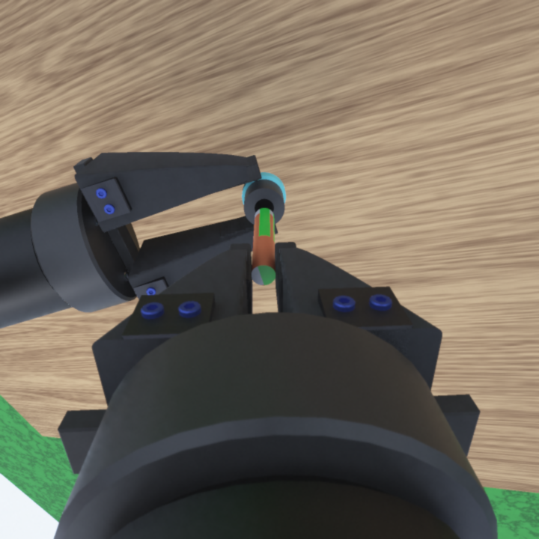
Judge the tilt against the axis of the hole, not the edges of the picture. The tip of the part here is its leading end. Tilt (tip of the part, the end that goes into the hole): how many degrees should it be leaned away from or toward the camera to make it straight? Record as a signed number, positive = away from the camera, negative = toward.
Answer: 4°

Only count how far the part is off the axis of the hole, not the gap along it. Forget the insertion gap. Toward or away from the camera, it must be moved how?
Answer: Toward the camera

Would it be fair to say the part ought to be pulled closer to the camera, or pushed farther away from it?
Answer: pulled

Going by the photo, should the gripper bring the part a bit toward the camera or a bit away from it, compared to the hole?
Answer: A bit toward the camera, 1.8 mm.
